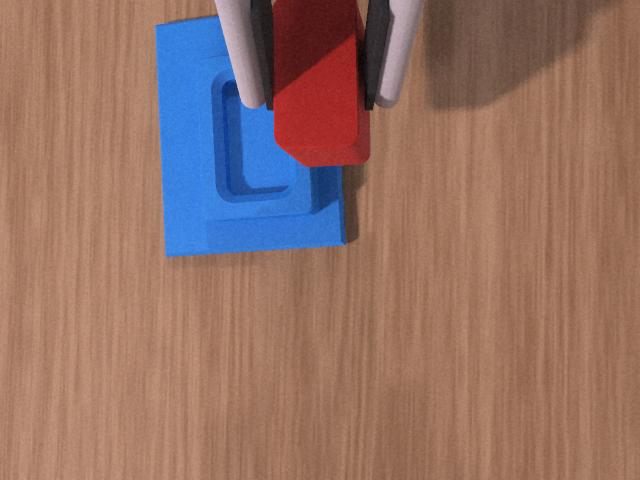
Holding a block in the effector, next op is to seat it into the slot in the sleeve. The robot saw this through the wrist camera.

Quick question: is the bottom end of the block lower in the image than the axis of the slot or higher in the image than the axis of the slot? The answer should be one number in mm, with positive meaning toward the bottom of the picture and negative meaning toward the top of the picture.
-3.4

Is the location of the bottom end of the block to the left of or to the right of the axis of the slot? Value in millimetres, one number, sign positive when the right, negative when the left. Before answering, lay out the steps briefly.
Leading end at [332, 99], slot at [252, 133]
Gap along the axis ≈ 13.5 mm
Pushed straight in, it lands at [343, 114]
Its miss has a component of 90.4 px to the right
Scale that way ≈ 4.08 px/mm
Offset = 90.4 / 4.08 = 22.2 mm
=> 22.2

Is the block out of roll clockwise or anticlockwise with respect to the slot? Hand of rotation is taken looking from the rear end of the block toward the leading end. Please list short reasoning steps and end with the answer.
Across its leading end, its midline runs from [296, 102] to [369, 97]
Matched to the slot, that would run from [296, 103] to [369, 95]
So it's rolled about 2° clockwise
=> Clockwise

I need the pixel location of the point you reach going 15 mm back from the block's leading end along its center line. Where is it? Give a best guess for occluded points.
[319, 77]

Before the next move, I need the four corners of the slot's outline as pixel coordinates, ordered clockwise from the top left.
[218, 78], [282, 70], [288, 190], [224, 195]

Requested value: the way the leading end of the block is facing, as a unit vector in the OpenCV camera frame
[0.18, 0.05, 0.98]

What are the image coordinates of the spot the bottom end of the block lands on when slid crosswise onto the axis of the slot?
[233, 120]
